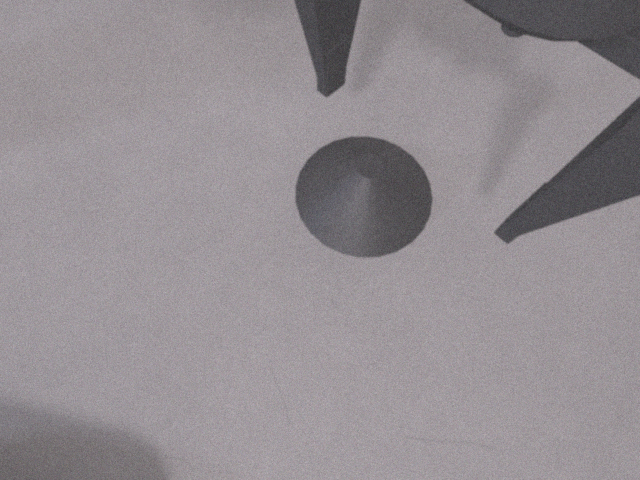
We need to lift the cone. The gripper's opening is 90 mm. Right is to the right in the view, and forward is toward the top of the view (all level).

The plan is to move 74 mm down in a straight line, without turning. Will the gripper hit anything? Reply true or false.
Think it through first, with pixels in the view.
Path of the gripper's tip: (413, 152) to (383, 224)
Height above the table: 57 mm to -17 mm
After 47 mm, a finger hits the cone at (332, 150).
Answer: true
